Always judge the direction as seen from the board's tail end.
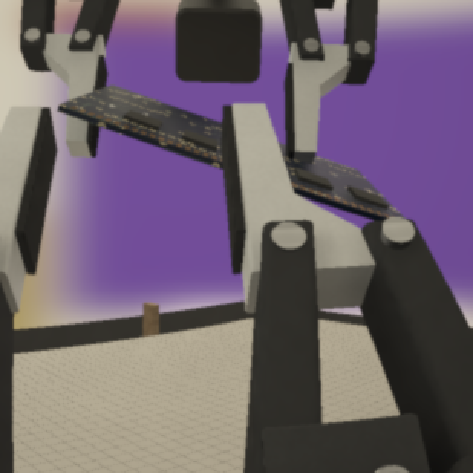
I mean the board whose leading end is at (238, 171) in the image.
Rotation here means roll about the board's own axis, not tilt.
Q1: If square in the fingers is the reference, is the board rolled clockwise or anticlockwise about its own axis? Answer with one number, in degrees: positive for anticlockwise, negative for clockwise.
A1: 17
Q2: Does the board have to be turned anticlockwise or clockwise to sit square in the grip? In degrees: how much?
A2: Clockwise, 17 degrees
